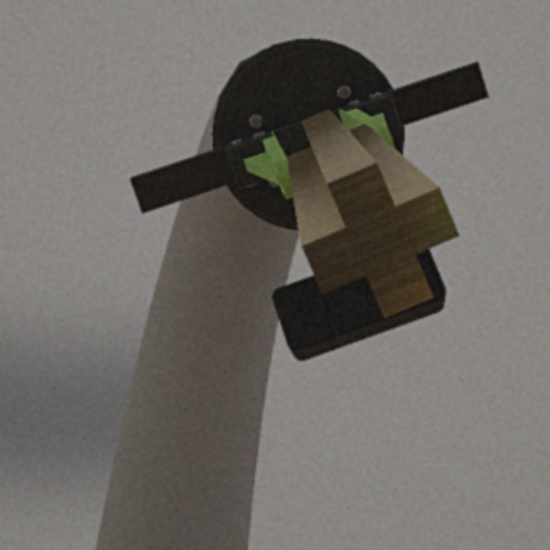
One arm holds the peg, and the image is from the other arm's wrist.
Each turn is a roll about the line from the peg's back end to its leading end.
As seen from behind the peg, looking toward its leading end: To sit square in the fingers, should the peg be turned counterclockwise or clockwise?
counterclockwise
